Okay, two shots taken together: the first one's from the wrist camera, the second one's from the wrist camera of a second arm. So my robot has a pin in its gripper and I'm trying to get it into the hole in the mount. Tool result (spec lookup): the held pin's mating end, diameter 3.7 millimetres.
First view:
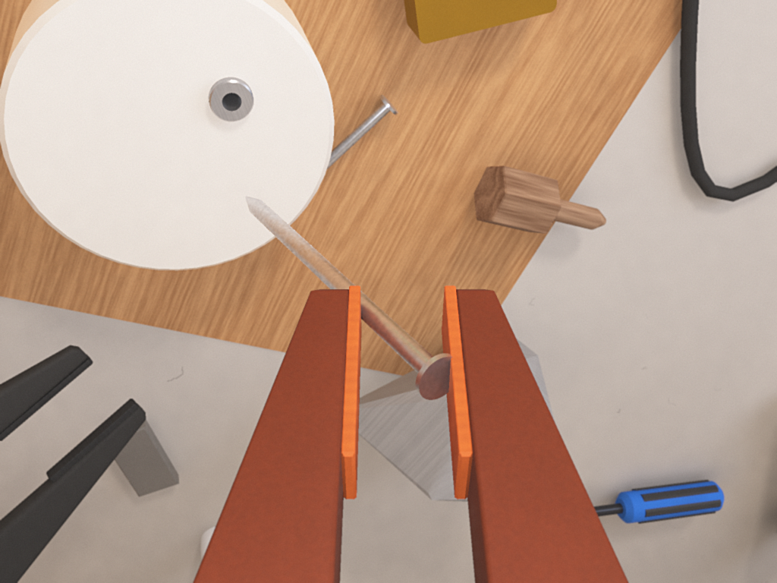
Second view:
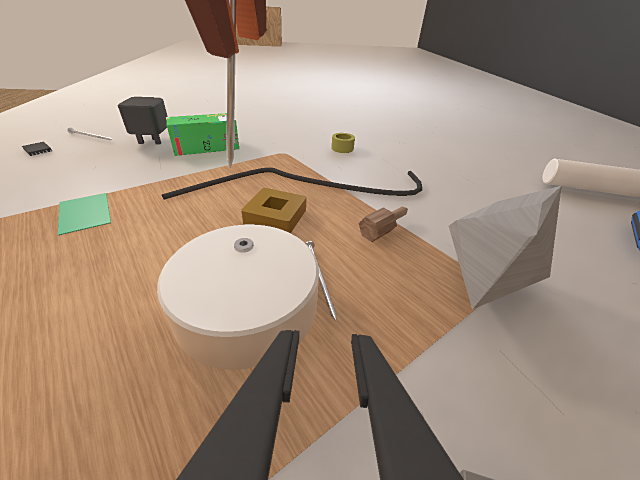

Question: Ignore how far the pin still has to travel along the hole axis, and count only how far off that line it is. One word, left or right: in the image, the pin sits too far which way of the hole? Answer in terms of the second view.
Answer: left

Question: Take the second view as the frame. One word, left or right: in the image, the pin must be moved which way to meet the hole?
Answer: right

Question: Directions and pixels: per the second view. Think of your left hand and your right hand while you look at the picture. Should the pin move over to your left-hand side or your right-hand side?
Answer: It should move over to the right-hand side.

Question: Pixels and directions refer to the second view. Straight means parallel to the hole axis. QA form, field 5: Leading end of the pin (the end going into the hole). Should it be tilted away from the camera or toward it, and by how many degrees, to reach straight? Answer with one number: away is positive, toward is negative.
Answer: 16°

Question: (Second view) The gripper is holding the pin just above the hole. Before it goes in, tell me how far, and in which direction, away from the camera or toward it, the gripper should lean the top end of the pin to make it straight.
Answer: 16 degrees, toward the camera

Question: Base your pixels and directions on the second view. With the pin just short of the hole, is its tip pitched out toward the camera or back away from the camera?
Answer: Out toward the camera

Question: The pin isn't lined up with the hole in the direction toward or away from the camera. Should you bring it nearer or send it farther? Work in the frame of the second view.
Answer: Farther

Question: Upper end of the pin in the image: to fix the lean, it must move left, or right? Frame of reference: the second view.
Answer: left

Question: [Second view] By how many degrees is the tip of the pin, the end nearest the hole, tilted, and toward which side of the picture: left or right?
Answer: 9° to the left
